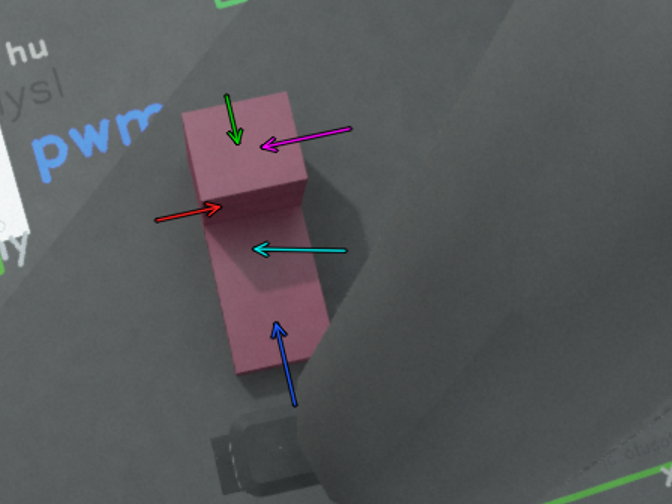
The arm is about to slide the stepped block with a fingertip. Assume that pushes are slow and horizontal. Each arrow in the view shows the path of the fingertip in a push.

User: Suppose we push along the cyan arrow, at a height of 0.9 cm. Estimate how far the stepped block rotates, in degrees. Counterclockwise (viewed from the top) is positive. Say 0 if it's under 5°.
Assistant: -29
